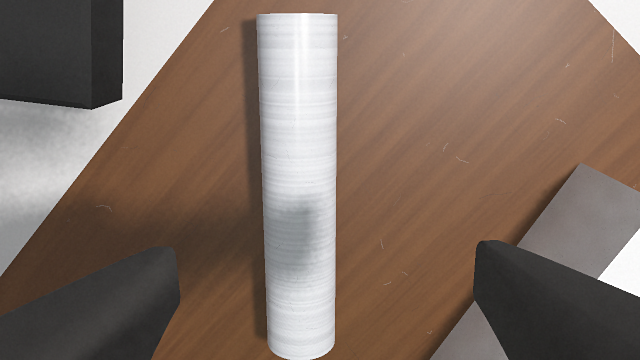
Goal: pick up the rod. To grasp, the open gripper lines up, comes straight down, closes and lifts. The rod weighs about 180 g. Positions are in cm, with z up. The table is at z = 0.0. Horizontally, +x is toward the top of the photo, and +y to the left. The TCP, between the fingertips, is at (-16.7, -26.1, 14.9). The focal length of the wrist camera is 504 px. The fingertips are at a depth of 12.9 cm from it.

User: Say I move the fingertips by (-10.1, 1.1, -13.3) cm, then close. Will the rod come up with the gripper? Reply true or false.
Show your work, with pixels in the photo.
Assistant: Open fingertips: (236, 327) and (370, 325)
Their height above the table: 1.7 cm
Way in: clear.
The fingers overlap it by 2.1 cm from their tips.
Width at the pads: 3.7 cm
Once gripped, the pads press on it head-on.
Weight: about 180 g
Center of mass: (299, 192), 8.3 cm horizontally from the middle of where it's gripped
The pads can hold that.
Answer: true

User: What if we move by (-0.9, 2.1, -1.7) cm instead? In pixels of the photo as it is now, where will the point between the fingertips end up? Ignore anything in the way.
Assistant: (254, 273)

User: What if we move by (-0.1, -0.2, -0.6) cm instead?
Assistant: (332, 265)

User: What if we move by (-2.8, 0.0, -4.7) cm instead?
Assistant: (324, 282)

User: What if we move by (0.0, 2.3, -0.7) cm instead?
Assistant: (242, 260)
